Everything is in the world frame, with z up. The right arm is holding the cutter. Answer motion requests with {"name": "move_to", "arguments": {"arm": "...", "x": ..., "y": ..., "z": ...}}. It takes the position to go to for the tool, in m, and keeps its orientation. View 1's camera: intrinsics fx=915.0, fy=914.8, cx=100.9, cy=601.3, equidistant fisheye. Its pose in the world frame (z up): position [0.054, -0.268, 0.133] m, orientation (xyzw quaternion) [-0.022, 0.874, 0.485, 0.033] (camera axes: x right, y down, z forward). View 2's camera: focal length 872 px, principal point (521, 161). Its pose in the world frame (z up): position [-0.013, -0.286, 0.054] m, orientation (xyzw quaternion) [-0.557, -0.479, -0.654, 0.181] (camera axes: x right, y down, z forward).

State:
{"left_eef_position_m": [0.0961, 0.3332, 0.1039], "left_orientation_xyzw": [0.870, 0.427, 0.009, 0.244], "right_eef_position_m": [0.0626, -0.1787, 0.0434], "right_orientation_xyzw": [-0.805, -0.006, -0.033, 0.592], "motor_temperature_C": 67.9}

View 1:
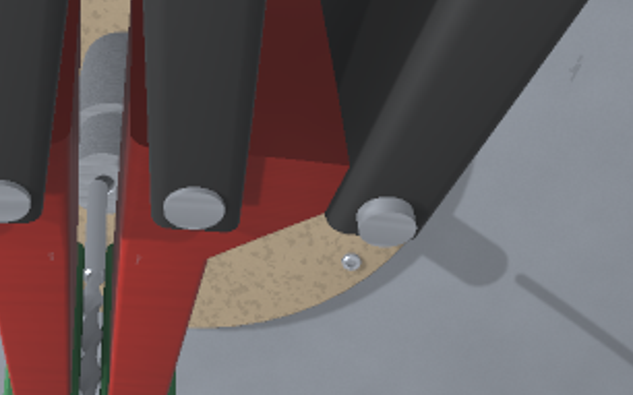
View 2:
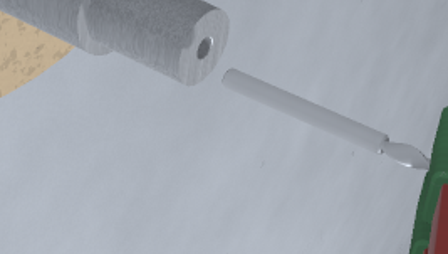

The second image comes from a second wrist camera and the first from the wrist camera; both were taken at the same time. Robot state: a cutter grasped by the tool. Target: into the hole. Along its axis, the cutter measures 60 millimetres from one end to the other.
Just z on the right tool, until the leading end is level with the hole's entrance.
{"name": "move_to", "arguments": {"arm": "right", "x": 0.0626, "y": -0.1787, "z": 0.0369}}
